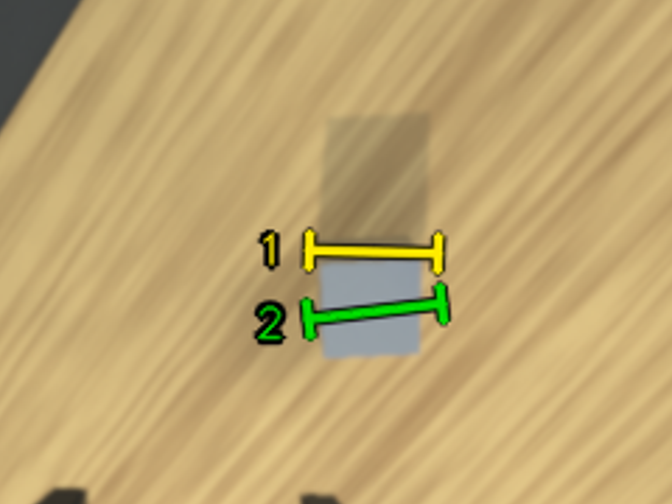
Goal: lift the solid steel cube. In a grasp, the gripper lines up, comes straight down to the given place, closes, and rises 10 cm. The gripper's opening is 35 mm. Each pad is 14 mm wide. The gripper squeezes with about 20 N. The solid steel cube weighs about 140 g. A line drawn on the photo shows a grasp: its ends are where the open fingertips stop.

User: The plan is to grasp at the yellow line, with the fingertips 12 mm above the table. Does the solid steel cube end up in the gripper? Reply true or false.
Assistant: true
